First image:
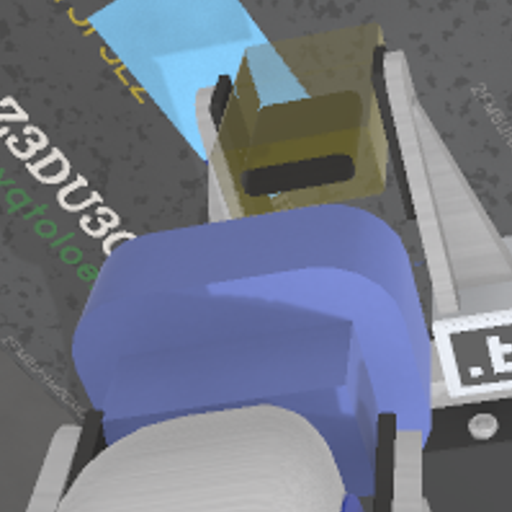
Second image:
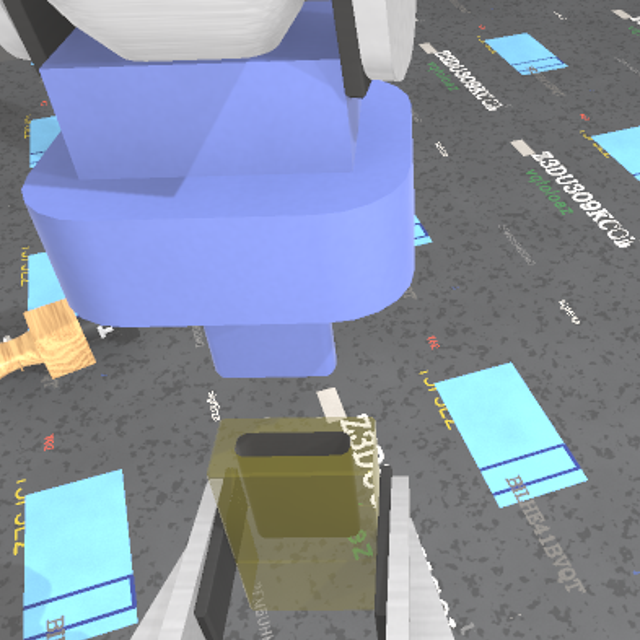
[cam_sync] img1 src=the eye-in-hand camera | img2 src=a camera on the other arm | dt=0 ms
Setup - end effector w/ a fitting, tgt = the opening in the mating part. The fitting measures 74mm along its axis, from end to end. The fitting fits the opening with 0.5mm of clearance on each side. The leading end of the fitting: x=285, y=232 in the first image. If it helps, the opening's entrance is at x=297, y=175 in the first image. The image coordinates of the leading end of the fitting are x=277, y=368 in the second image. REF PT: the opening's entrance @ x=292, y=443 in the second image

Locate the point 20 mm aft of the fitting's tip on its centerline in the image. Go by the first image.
x=267, y=324
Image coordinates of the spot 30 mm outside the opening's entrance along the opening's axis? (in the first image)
x=273, y=298
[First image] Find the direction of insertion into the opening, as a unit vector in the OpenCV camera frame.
[0.03, -0.56, 0.83]
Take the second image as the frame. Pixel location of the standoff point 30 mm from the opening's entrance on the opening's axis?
x=259, y=275
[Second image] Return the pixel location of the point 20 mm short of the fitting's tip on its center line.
x=250, y=239
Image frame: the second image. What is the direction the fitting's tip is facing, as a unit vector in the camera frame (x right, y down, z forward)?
[0.04, 0.73, 0.69]
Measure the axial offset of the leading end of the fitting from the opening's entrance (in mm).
15
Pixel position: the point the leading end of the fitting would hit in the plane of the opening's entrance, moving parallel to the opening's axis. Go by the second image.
x=292, y=444
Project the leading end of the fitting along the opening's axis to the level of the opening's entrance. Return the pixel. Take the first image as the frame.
x=297, y=175
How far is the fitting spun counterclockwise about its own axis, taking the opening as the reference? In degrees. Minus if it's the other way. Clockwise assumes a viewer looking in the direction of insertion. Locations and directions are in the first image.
0.0
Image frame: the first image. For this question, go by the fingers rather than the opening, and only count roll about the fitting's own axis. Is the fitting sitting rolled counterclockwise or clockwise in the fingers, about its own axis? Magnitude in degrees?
11.8 degrees counterclockwise
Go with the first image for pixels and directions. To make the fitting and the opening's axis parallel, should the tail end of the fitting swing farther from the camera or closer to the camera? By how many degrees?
0.4 degrees closer
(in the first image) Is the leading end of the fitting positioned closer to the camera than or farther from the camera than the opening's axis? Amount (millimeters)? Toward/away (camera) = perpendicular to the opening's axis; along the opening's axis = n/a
0 mm
